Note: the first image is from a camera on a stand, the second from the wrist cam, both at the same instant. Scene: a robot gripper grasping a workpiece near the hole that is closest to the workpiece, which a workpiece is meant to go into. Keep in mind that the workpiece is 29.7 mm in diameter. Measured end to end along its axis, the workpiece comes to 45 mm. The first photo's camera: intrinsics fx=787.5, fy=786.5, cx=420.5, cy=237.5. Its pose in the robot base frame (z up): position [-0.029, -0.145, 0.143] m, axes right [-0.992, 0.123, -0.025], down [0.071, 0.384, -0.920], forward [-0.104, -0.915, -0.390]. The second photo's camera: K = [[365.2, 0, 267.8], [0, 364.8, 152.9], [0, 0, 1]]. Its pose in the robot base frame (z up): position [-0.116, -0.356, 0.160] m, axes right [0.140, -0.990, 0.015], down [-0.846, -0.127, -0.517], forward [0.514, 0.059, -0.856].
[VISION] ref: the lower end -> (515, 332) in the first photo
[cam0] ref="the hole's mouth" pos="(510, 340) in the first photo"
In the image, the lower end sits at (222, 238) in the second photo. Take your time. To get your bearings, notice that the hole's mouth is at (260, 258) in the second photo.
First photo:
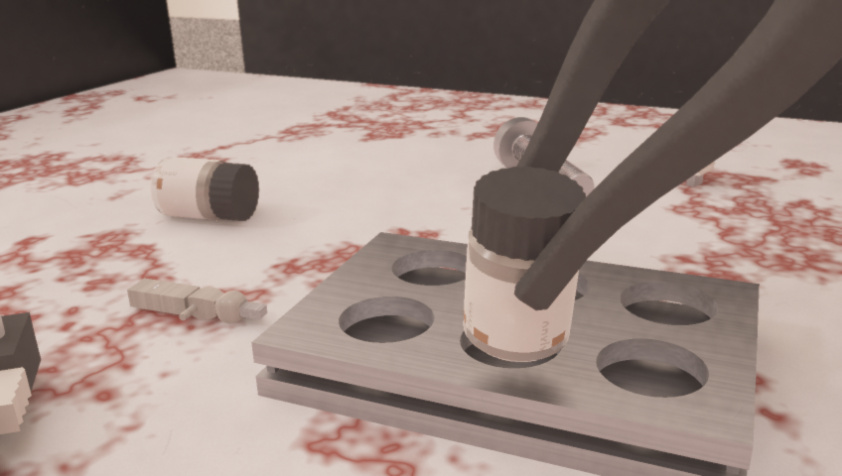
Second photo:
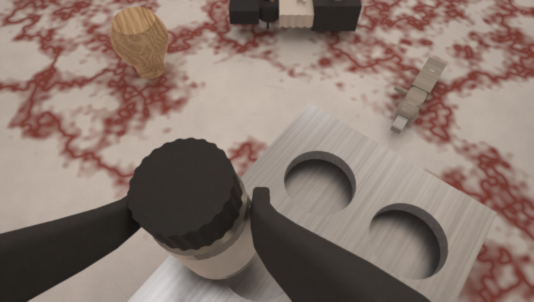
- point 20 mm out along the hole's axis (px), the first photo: (512, 281)
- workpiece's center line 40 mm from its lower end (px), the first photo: (527, 208)
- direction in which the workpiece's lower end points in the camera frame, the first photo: [-0.02, 0.86, 0.52]
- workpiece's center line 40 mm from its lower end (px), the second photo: (186, 191)
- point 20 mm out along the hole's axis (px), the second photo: (260, 242)
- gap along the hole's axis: 11 mm
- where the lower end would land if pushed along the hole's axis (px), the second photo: (224, 247)
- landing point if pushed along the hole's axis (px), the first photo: (514, 366)

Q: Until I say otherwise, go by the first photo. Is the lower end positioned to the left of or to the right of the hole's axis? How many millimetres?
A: right, 1 mm

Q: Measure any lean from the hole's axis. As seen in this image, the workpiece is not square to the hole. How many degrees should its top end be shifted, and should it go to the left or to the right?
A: 3.2 degrees, to the left

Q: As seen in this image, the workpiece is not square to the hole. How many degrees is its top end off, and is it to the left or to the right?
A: 3.2 degrees, to the right

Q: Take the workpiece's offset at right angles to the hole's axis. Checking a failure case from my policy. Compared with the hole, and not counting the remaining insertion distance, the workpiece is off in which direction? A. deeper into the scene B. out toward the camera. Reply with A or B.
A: B

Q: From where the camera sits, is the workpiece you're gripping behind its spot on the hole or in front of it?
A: In front

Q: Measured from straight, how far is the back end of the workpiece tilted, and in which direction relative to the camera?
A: 7.9°, toward the camera

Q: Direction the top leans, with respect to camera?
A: Toward the camera.
